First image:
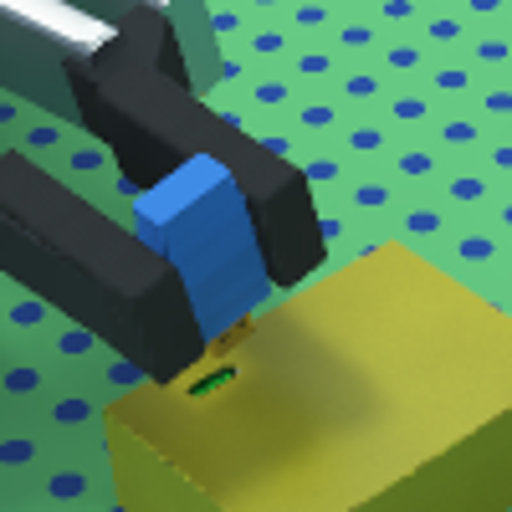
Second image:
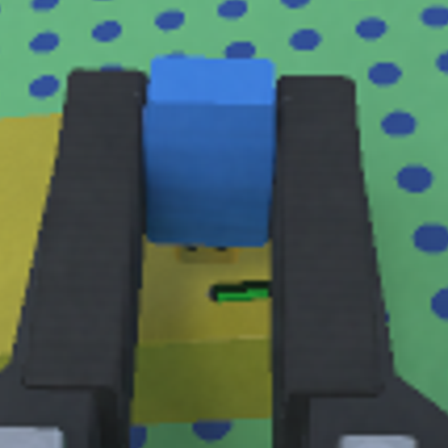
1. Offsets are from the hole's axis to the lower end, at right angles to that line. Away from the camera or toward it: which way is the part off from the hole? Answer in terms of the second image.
away

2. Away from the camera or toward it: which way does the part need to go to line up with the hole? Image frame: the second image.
toward

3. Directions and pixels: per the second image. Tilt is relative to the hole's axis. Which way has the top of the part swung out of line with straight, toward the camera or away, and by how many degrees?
Toward the camera, 2.5°

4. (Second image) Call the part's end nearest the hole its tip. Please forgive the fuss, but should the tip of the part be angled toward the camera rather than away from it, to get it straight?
Yes

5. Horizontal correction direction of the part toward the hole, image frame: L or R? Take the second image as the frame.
R

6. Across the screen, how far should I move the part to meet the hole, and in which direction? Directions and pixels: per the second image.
3.2 mm to the right

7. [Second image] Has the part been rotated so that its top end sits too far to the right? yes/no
yes

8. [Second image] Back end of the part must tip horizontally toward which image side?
Left
